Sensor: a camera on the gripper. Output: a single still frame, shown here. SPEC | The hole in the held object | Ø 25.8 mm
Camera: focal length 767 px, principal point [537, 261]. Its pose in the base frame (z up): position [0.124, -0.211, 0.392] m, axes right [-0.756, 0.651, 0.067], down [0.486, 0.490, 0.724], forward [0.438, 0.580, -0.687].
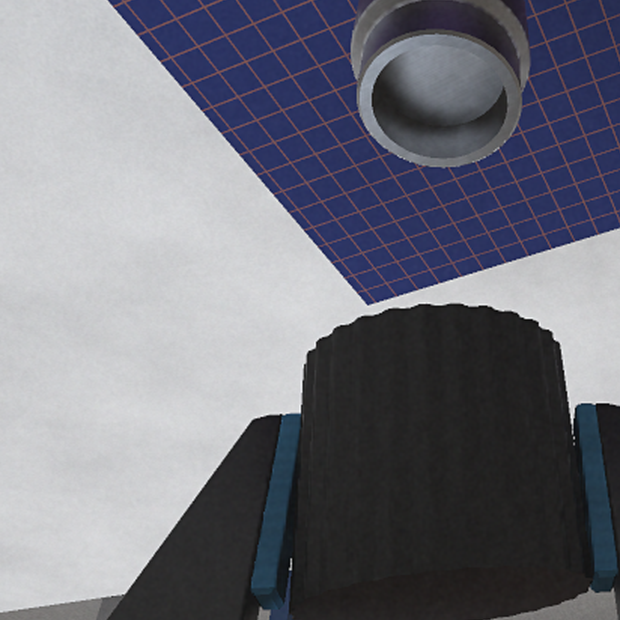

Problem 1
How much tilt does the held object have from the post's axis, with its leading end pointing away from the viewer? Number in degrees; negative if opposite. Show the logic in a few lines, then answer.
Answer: If it were straight, the held object would be seen about 54° from end-on
It's seen about 64° from end-on
Its tail end leans 64 - 54 = 10° away from the viewer, so its leading end points toward the viewer
=> -10

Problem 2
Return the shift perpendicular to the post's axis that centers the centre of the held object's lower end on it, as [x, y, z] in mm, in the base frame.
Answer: [-6.9, -7.1, 0.0]

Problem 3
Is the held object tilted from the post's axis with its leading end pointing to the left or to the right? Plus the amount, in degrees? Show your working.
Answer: Leading end at [436, 367]
20 mm back along its center line: [442, 531]
If it were straight, that would be at [431, 520]
The difference has a component of 11.9 px to the right
At about 9.26 px/mm, that's 11.9 / 9.26 = 1.3 mm
Its tail end leans asin(1.3 / 20) = 4° that way, so its leading end points to the left
=> 4° left

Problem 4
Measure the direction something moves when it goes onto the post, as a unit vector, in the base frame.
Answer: [0.00, 0.00, -1.00]

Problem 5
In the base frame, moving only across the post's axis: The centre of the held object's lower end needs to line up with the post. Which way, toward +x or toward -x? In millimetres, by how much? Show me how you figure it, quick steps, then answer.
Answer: Move to the right ≈ -0.5 mm, along [-0.68, 0.74, 0.00]
Move away from the viewer ≈ -9.9 mm, along [0.74, 0.68, 0.00]
x: -0.5 × -0.68 + -9.9 × 0.74 = -7.0 mm
=> 7.0 mm -x

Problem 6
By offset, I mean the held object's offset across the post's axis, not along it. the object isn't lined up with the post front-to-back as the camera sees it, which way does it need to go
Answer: forward, toward the camera
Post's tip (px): [440, 105]
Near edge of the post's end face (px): [442, 34]
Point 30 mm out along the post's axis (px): [435, 244]
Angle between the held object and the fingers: 11°
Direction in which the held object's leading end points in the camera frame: [-0.11, -0.83, 0.54]
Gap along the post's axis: 41.8 mm
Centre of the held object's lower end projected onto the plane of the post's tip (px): [442, 156]
